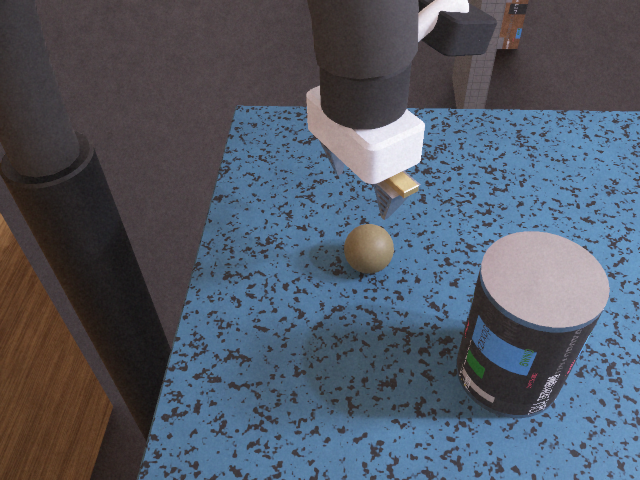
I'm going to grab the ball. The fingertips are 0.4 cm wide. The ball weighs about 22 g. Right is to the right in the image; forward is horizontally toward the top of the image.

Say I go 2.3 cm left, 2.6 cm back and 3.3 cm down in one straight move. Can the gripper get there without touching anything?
Yes.
